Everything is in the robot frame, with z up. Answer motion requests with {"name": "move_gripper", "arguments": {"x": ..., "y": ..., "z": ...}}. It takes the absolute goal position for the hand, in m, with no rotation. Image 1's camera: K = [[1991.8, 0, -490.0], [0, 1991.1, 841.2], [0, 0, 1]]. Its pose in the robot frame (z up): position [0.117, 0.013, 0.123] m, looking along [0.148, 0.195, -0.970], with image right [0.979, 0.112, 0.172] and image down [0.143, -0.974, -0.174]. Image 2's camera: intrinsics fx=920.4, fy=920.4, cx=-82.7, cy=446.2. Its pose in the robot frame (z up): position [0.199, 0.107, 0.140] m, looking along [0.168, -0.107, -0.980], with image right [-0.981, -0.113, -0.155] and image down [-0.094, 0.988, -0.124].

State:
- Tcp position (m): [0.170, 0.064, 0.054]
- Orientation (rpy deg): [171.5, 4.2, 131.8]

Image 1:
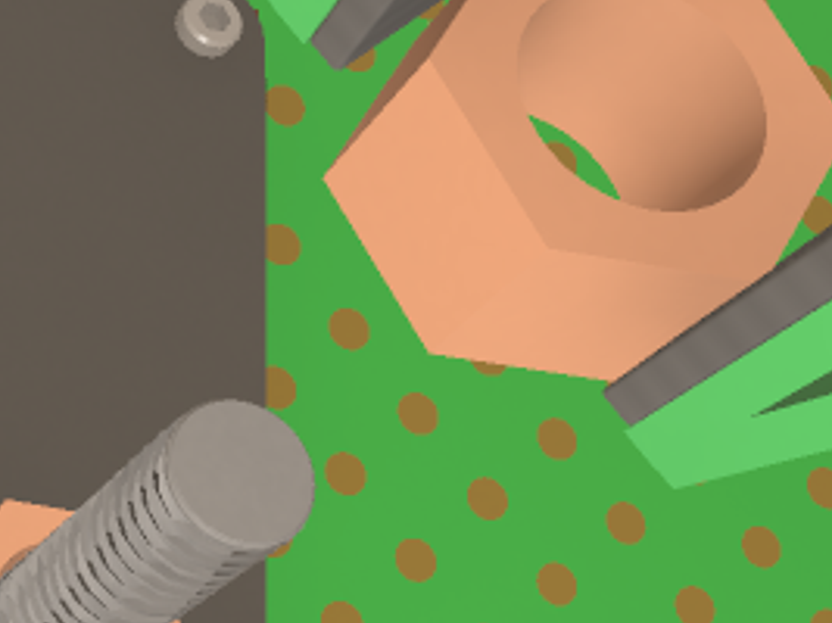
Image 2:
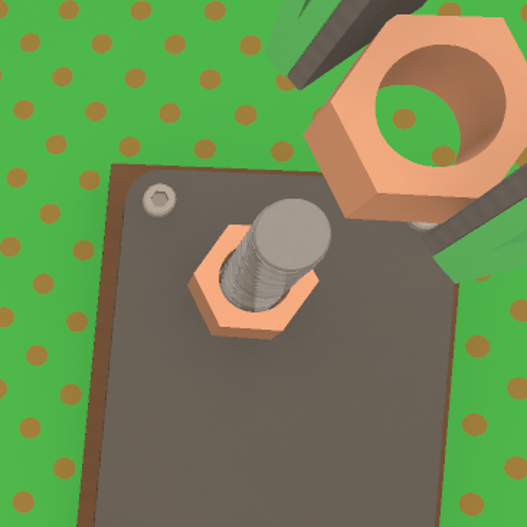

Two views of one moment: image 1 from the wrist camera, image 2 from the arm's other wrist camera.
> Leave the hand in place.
{"name": "move_gripper", "arguments": {"x": 0.170, "y": 0.064, "z": 0.054}}
